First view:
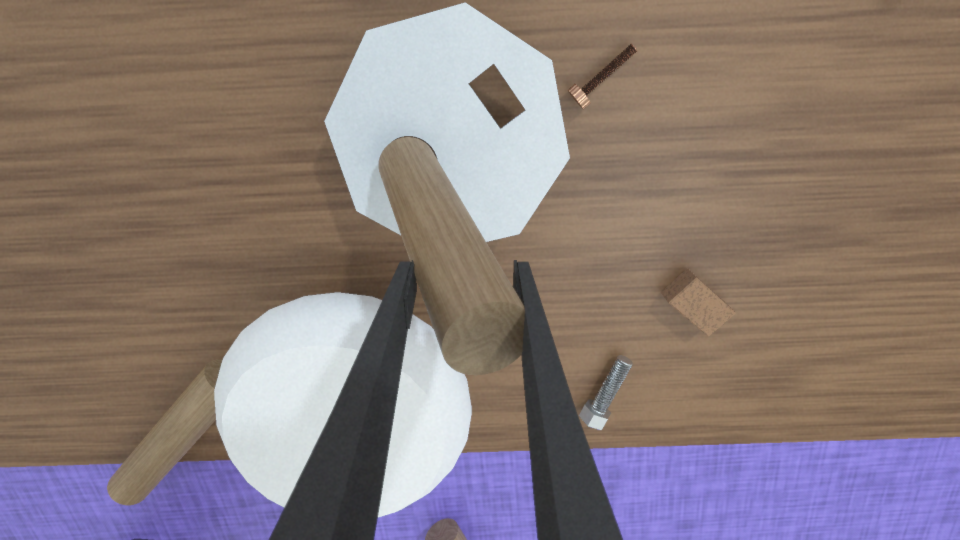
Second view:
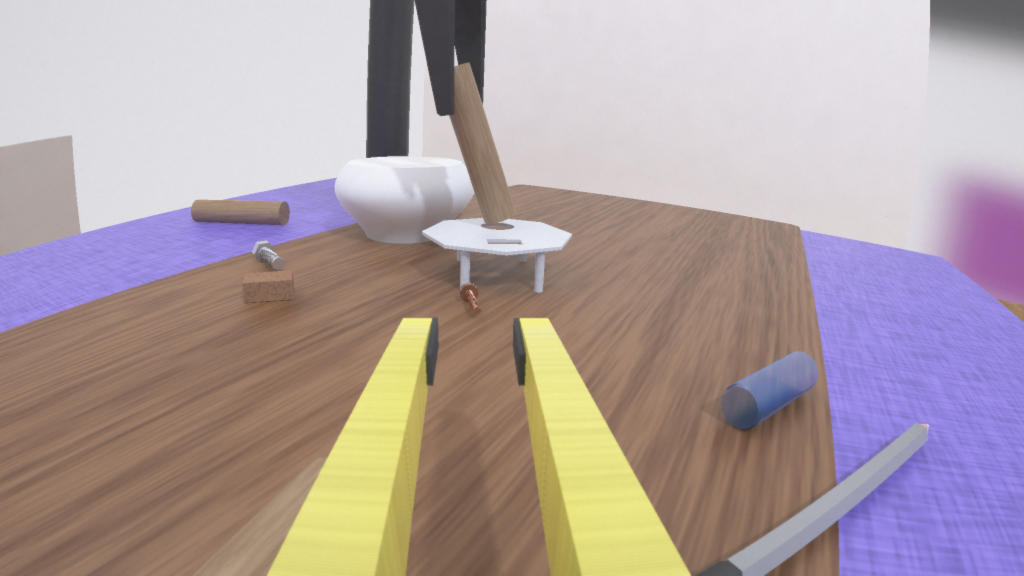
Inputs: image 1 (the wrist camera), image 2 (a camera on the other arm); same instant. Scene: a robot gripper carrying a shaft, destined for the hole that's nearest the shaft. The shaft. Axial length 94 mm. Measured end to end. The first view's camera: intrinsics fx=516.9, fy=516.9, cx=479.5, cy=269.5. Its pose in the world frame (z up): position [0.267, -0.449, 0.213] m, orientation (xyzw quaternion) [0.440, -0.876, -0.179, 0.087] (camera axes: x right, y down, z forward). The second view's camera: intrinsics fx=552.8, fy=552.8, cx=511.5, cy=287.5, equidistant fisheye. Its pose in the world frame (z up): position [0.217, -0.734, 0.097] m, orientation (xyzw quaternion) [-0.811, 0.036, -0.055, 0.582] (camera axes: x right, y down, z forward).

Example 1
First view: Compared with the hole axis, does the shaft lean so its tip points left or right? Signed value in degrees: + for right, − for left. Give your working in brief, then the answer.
Tip at (407, 164)
50 mm back along its center line: (440, 235)
If it were straight, that would be at (381, 203)
The difference has a component of 55.0 px right
At about 3.72 px/mm, that's 55.0 / 3.72 = 14.8 mm
Its tail end leans asin(14.8 / 50) = 17° that way, so its tip points left
So: -17
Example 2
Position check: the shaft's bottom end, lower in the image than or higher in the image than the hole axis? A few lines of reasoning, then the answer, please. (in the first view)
Tip at (407, 164), hole at (409, 164)
Gap along the axis ≈ 6.3 mm
Pushed straight in, it lands at (409, 161)
Its miss has a component of 3.5 px up in the image
Scale that way ≈ 2.76 px/mm
Offset = 3.5 / 2.76 = 1.3 mm
So: Higher
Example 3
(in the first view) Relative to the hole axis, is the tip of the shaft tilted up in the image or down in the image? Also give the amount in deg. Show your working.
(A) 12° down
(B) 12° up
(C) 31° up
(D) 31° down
Tip at (407, 164)
50 mm back along its center line: (440, 235)
If it were straight, that would be at (381, 203)
The difference has a component of 36.2 px down in the image
At about 3.57 px/mm, that's 36.2 / 3.57 = 10.1 mm
Its tail end leans asin(10.1 / 50) = 12° that way, so its tip points up in the image
So: B
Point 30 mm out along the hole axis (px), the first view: (397, 184)
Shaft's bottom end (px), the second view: (499, 216)
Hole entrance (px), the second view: (497, 226)
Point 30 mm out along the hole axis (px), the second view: (499, 177)
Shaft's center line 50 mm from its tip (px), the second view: (475, 139)
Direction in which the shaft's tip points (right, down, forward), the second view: [0.28, 0.85, 0.45]
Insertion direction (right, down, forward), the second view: [-0.05, 0.95, 0.32]
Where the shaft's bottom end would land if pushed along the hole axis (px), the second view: (499, 226)
